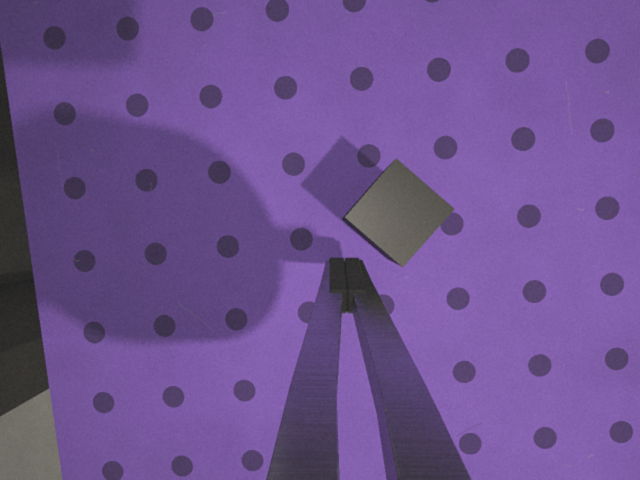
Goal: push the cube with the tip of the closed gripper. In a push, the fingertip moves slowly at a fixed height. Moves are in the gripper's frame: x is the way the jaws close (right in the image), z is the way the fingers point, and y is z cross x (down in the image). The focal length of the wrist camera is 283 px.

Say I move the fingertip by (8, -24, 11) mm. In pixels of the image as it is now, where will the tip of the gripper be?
(359, 213)

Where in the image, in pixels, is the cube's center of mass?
(390, 214)

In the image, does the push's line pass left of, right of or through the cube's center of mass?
Left of it

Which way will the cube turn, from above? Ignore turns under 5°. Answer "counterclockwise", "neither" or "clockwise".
clockwise

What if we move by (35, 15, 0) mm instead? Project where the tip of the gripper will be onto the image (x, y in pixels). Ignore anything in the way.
(411, 292)

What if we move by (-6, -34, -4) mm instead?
(331, 204)

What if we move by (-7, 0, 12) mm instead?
(329, 255)

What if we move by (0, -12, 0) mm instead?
(344, 246)

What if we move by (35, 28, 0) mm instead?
(409, 311)
